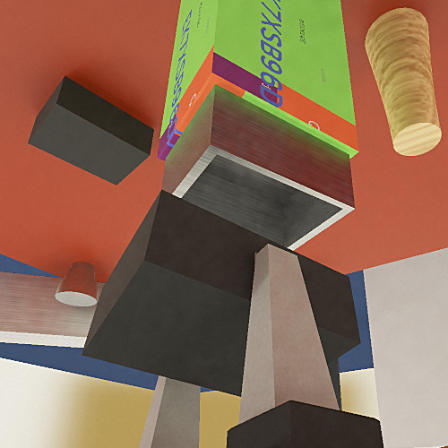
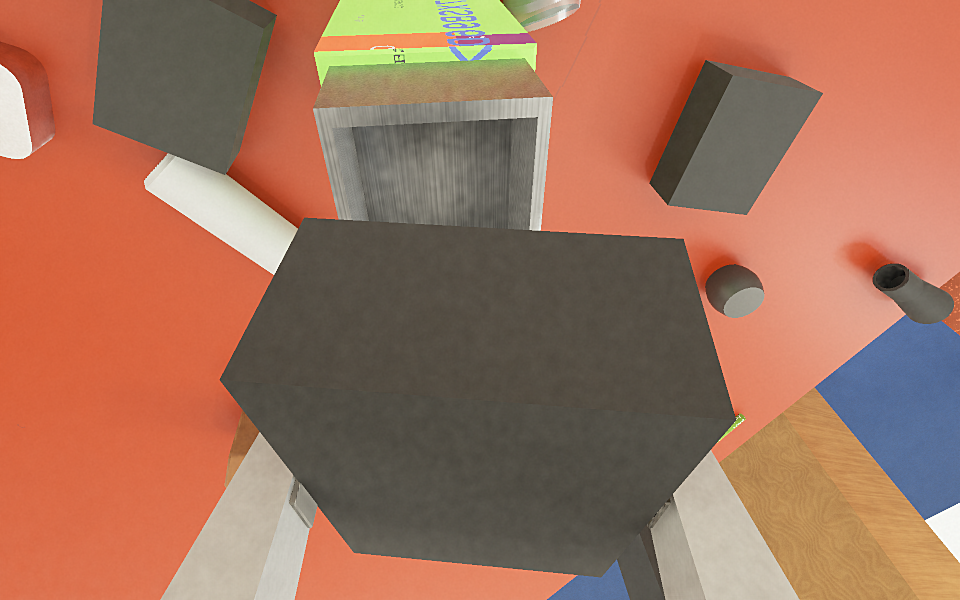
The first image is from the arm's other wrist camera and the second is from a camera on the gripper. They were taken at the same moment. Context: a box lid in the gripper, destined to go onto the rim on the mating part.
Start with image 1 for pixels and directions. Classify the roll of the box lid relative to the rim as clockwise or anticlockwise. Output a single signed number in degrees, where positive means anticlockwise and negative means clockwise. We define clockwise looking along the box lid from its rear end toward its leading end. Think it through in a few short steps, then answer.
Across its leading end, its midline runs from (128, 243) to (304, 312)
Matched to the rim, that would run from (128, 243) to (304, 312)
So it's rolled about 0°
Answer: 0
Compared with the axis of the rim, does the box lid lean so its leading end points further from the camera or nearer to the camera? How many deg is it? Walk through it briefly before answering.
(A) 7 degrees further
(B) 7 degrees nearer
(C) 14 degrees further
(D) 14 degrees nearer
If it were straight, the box lid would be seen about 65° from end-on
It's seen about 51° from end-on
Its rear end leans 65 - 51 = 14° nearer to the camera, so its leading end points further from the camera
Answer: C
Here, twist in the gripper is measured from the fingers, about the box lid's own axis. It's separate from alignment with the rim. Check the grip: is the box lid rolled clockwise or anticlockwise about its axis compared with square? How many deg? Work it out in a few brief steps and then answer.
Across its leading end, its midline runs from (128, 243) to (304, 312)
Square in the fingers, that would run from (128, 243) to (303, 312)
So it's rolled about 0°
Answer: 0 degrees
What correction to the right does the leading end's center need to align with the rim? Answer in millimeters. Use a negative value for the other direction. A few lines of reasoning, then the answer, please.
Leading end at (225, 281), rim at (256, 210)
Gap along the axis ≈ 22.6 mm
Pushed straight on, it lands at (229, 209)
Its miss has a component of 27.3 px to the left
Scale that way ≈ 3.51 px/mm
Offset = 27.3 / 3.51 = 7.8 mm
Answer: 7.8
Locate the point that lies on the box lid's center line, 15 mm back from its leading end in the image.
(221, 330)
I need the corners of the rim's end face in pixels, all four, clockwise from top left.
(210, 144), (355, 208), (287, 254), (158, 212)
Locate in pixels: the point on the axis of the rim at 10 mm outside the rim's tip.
(255, 240)
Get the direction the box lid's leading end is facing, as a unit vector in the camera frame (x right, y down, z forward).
[-0.02, -0.75, 0.66]
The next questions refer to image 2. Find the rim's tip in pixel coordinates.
(444, 241)
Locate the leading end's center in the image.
(487, 365)
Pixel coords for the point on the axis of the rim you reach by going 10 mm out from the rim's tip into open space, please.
(449, 277)
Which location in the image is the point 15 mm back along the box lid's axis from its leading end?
(477, 468)
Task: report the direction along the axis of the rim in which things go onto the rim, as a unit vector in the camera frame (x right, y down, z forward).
[-0.13, -0.65, 0.75]
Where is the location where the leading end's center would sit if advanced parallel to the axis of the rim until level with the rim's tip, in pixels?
(469, 270)
